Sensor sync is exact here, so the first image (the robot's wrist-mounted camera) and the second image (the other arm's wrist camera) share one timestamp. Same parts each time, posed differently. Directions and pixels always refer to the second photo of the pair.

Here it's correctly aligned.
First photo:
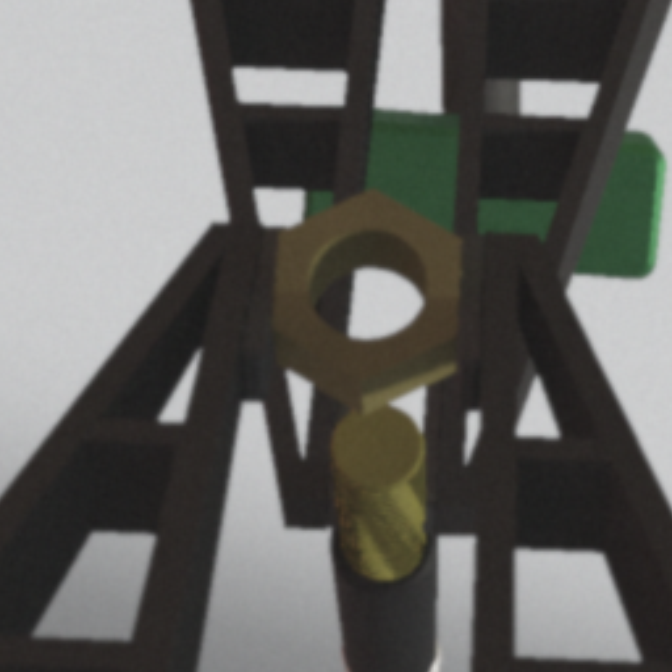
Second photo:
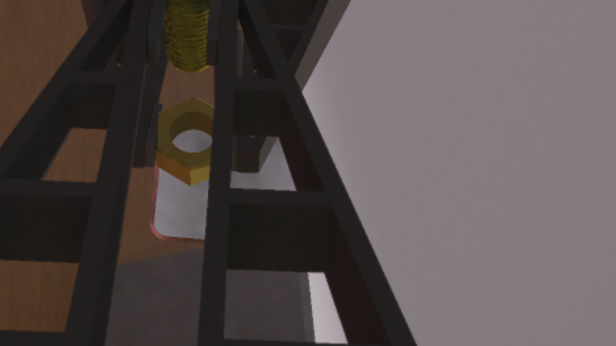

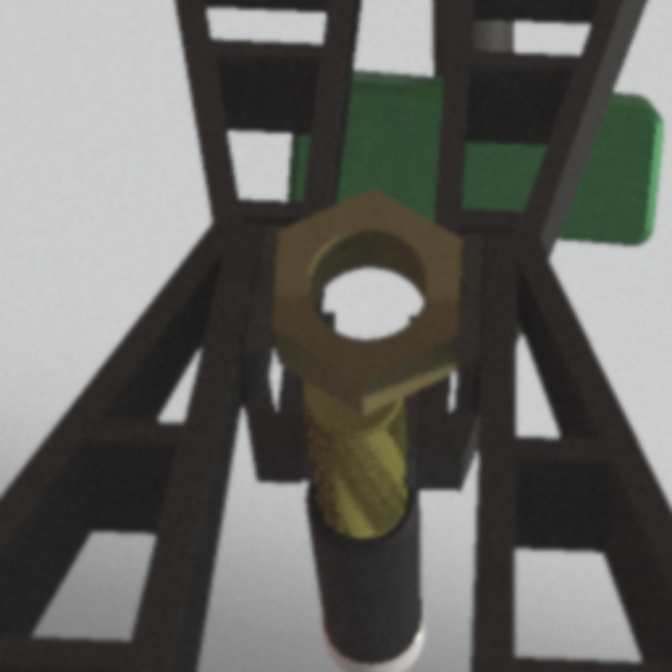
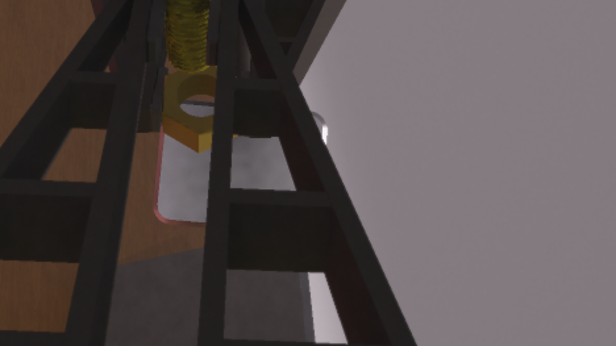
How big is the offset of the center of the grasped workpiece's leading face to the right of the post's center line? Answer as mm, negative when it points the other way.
2

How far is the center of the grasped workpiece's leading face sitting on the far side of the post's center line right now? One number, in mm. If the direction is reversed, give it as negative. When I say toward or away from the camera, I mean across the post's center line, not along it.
-1
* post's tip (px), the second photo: [191, 53]
